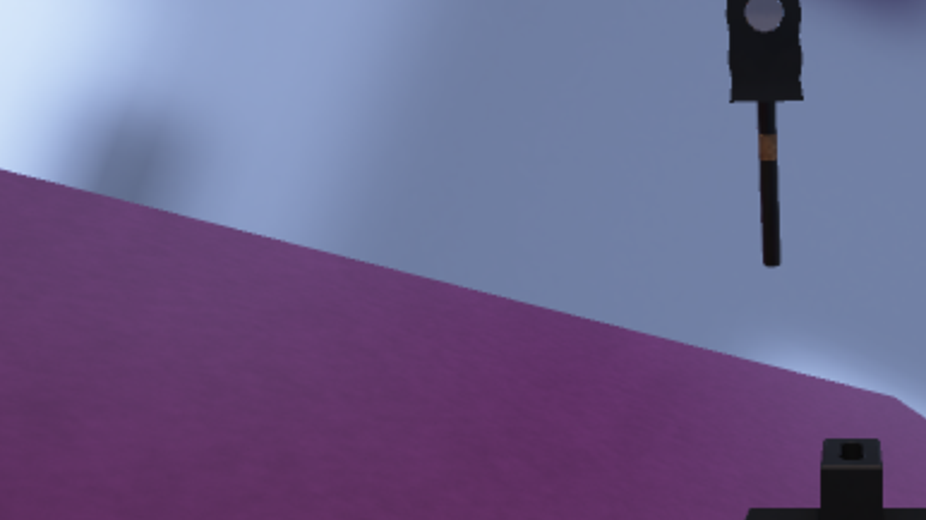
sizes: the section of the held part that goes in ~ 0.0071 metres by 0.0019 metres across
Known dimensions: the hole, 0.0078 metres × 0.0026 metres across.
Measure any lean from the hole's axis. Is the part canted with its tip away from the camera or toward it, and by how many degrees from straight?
Tip away from the camera, 10.8°
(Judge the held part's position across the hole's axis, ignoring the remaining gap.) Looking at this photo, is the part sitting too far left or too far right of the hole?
It's sitting too far left.
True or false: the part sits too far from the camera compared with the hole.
False
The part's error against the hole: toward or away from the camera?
Toward
